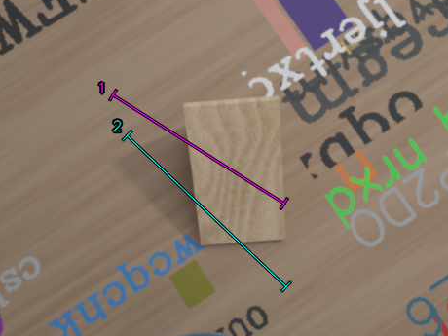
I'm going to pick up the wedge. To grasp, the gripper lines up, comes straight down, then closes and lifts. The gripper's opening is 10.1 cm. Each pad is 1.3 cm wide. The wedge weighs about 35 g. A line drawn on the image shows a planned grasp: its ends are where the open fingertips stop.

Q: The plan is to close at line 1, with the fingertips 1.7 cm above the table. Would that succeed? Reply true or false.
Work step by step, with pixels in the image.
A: Open fingertips: [113, 95] and [284, 203]
Way in: clear.
The fingers overlap it by 1.8 cm from their tips.
They meet a corner or a slope.
That's too steep for friction to hold.
Answer: false
